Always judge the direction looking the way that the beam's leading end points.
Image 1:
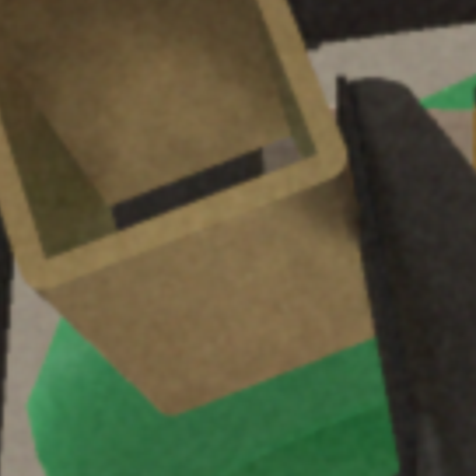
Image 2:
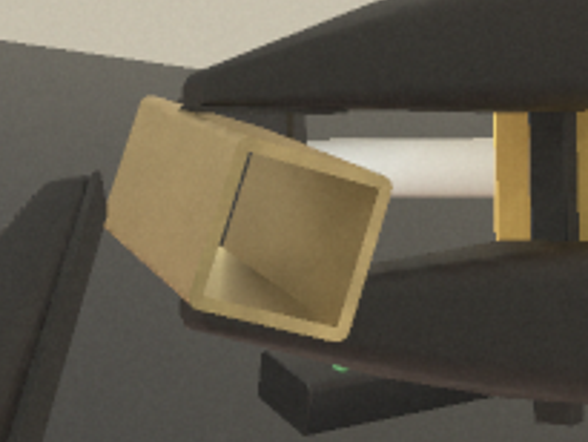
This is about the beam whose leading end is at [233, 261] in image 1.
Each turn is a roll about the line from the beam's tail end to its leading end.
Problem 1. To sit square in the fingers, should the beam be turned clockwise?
yes

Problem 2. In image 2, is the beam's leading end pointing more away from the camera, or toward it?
toward

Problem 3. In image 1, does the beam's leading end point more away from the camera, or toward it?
away
